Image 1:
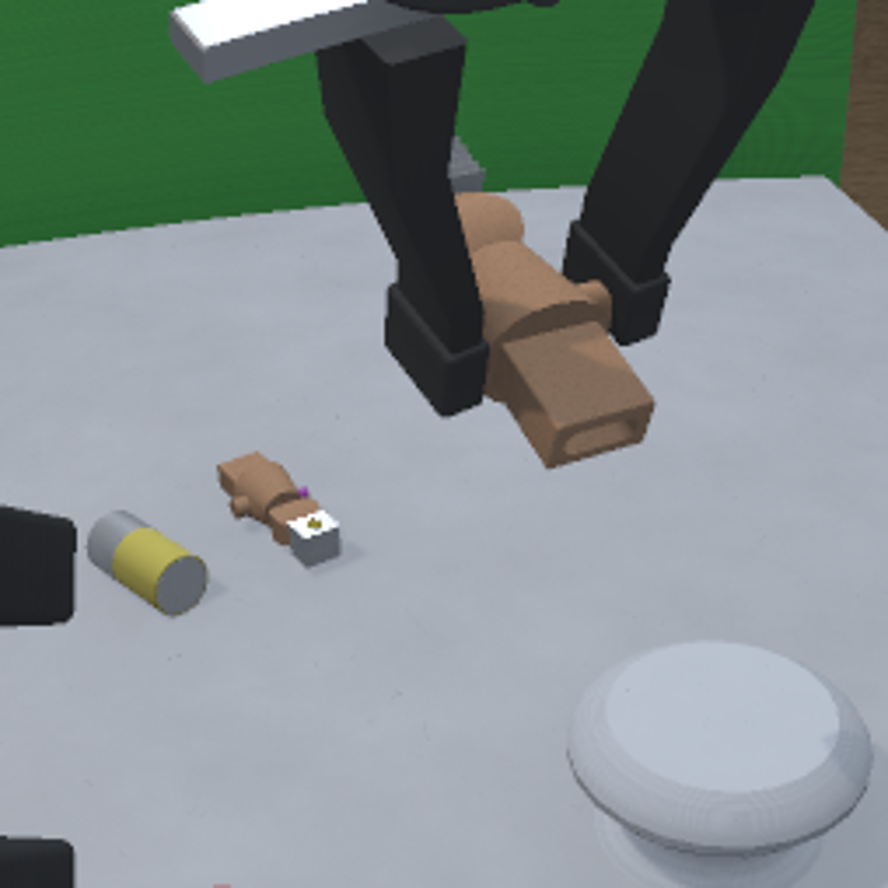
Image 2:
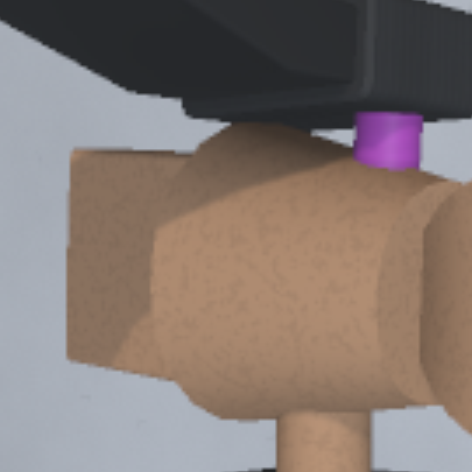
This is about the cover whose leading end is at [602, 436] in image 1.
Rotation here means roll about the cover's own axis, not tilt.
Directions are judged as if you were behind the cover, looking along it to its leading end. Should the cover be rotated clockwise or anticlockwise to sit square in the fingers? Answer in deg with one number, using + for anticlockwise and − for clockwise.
-3.2
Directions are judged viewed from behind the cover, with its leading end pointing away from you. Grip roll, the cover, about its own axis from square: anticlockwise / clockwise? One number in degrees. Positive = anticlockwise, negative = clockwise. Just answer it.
3.2
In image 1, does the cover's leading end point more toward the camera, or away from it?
Toward
